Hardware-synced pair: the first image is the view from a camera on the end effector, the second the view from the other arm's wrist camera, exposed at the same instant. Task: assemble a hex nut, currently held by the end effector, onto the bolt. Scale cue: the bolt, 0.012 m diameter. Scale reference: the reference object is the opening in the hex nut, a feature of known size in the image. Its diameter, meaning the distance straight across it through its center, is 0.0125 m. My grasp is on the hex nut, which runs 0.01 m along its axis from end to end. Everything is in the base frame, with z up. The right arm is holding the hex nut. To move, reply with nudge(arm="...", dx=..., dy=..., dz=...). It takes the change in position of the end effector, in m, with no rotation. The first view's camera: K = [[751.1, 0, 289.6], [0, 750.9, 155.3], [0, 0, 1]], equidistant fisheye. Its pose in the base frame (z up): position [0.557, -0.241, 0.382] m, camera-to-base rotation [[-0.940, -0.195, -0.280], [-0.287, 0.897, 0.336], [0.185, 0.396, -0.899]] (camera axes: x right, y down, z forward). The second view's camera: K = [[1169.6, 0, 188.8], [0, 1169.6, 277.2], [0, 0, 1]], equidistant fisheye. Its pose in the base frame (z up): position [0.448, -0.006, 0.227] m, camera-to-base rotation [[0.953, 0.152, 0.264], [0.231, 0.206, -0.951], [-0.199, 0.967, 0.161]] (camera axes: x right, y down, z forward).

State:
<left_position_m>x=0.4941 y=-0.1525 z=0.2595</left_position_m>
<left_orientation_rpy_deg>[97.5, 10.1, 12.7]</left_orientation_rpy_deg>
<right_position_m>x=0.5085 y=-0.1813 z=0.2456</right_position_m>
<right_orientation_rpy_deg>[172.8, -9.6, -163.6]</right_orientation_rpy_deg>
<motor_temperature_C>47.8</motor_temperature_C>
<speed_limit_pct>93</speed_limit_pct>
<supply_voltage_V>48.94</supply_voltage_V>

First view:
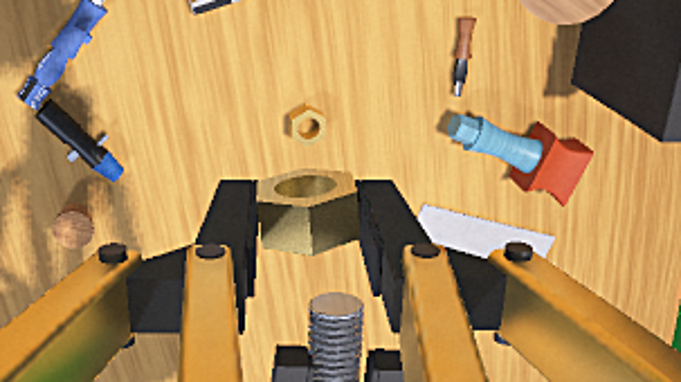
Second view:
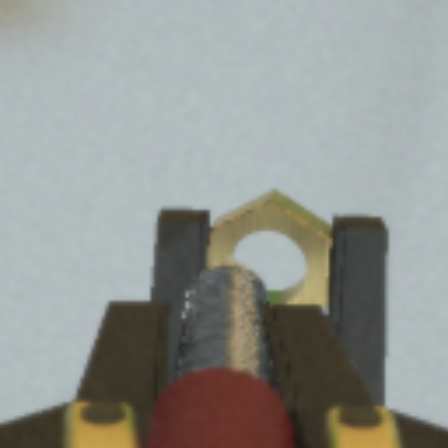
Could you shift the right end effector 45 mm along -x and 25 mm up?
nudge(arm="right", dx=-0.0450, dy=0.0000, dz=0.0250)
